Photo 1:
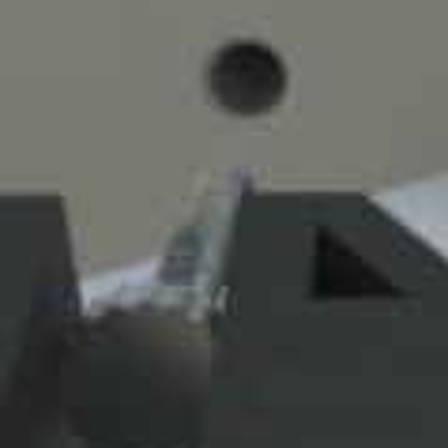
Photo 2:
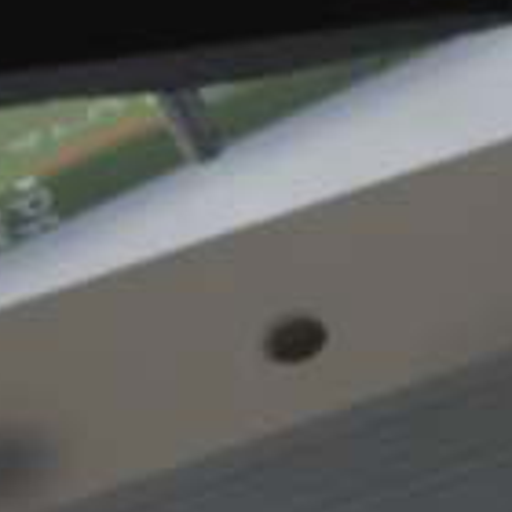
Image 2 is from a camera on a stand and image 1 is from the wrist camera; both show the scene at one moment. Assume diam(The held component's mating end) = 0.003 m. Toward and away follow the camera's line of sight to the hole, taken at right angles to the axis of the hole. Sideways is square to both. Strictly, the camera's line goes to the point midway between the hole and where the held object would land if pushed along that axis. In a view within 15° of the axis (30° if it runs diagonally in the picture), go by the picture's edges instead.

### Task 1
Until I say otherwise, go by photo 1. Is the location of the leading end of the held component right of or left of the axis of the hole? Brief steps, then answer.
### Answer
Tip at (226, 188), hole at (247, 80)
Gap along the axis ≈ 21.7 mm
Pushed straight in, it lands at (263, 101)
Its miss has a component of 15.3 px right
Scale that way ≈ 17.36 px/mm
Offset = 15.3 / 17.36 = 0.9 mm
Final answer: right

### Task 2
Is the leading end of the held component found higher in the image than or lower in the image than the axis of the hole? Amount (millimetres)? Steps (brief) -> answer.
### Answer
Tip at (226, 188), hole at (247, 80)
Gap along the axis ≈ 21.7 mm
Pushed straight in, it lands at (263, 101)
Its miss has a component of 20.2 px down in the image
Scale that way ≈ 17.15 px/mm
Offset = 20.2 / 17.15 = 1.2 mm
Final answer: lower, 1.2 mm

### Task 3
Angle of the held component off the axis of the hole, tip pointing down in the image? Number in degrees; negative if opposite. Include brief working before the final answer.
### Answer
Tip at (226, 188)
20 mm back along its center line: (172, 324)
If it were straight, that would be at (178, 300)
The difference has a component of 24.6 px down in the image
At about 23.34 px/mm, that's 24.6 / 23.34 = 1.1 mm
Its tail end leans asin(1.1 / 20) = 3° that way, so its tip points up in the image
Final answer: -3

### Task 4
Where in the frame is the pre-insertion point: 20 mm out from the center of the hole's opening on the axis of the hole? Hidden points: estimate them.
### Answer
(211, 156)

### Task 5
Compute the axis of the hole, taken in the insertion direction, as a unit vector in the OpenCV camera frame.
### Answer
[0.01, -0.29, 0.96]

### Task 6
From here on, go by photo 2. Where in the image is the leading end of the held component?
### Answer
(207, 150)

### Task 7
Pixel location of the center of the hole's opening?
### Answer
(295, 336)

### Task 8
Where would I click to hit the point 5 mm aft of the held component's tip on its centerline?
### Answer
(181, 103)

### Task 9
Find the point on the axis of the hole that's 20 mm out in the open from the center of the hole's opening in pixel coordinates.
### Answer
(205, 155)

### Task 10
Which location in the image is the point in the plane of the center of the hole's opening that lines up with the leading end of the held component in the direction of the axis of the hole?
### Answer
(304, 347)
